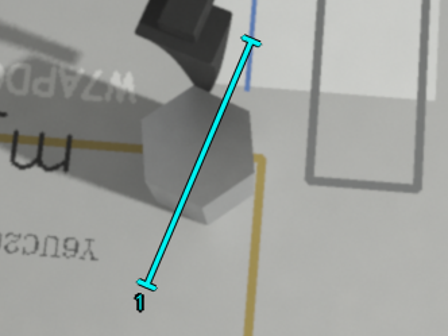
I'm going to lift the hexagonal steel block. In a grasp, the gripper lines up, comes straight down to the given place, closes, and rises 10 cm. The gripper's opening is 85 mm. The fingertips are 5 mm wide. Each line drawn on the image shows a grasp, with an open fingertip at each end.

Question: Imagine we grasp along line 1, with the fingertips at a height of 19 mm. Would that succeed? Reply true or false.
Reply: true
